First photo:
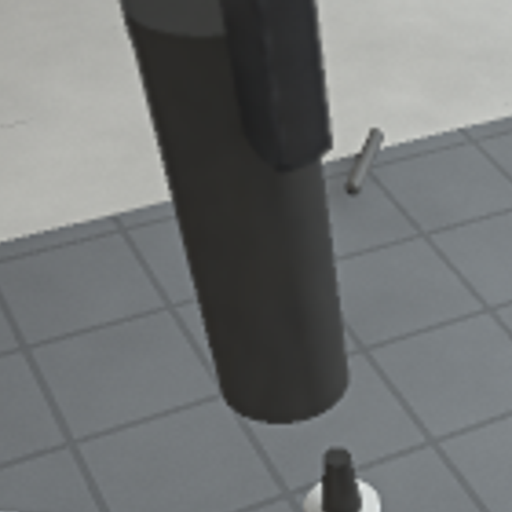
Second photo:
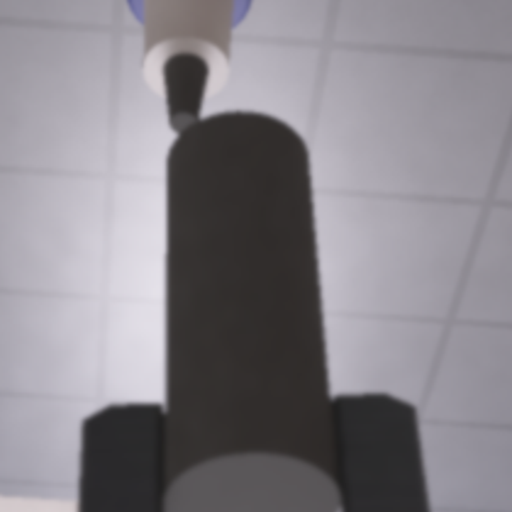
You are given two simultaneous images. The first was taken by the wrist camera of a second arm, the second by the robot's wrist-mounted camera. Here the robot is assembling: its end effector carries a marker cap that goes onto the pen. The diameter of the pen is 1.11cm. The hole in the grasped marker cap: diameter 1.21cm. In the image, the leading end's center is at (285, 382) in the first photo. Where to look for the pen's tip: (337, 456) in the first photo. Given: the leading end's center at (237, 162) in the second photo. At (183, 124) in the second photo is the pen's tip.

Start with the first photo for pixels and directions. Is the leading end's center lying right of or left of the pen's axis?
Left
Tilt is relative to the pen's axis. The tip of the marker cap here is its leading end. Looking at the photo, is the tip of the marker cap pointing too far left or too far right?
It's pointing too far right.
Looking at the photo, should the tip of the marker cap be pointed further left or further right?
It should be pointed further left.
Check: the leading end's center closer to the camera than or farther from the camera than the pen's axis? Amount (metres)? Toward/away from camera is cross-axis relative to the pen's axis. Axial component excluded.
0.004 m farther
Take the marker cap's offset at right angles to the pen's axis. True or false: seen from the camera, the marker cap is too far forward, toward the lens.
False
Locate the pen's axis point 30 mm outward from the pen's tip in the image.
(317, 248)
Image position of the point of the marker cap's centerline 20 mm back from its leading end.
(257, 234)
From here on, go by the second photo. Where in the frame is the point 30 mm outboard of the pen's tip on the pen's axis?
(174, 333)
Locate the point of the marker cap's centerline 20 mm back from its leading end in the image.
(243, 303)
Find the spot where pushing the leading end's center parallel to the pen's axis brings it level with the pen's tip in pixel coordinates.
(238, 105)
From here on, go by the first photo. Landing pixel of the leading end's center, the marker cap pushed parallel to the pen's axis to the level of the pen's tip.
(293, 436)
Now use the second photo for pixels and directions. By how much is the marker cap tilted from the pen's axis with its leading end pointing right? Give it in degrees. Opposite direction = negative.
-2
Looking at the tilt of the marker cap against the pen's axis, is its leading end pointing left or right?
Left
